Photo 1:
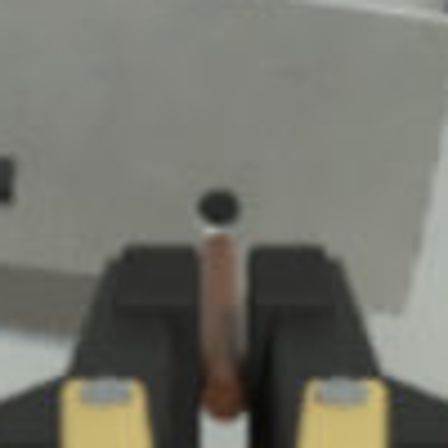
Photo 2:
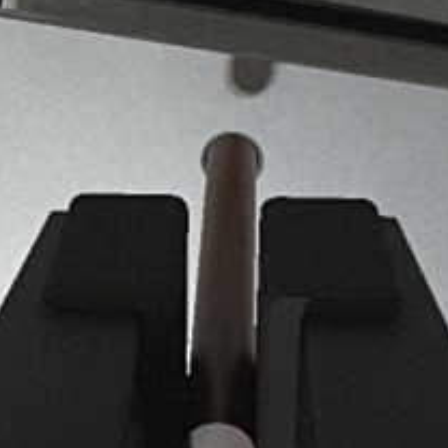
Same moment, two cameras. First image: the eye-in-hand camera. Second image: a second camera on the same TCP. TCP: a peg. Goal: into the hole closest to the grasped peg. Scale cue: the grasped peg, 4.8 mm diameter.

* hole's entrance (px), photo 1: [218, 211]
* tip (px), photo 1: [218, 250]
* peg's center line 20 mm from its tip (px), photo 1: [221, 303]
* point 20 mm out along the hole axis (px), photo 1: [217, 269]
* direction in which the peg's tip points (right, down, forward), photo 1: [-0.02, -0.37, 0.93]
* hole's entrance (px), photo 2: [232, 161]
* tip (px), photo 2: [232, 156]
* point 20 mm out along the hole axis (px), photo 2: [231, 235]
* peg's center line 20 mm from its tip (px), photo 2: [227, 249]
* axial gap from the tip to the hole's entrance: 6.8 mm
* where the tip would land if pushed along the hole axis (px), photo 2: [232, 134]
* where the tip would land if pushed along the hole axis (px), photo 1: [218, 231]
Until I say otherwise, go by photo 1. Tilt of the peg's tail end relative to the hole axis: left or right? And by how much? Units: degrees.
1° right
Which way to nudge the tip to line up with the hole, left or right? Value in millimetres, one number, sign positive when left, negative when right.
0.1
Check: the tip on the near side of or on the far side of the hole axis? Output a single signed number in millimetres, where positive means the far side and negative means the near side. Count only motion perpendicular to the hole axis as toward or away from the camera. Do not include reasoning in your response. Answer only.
3.0
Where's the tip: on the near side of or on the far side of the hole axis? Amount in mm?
3.0 mm to the far side
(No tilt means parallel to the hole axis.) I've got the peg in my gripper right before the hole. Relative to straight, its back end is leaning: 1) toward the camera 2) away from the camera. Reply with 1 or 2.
1
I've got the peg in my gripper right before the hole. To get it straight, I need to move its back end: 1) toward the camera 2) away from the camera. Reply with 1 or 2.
2
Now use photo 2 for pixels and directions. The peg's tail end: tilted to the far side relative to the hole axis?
yes
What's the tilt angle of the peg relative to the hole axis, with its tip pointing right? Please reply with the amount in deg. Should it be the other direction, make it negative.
1
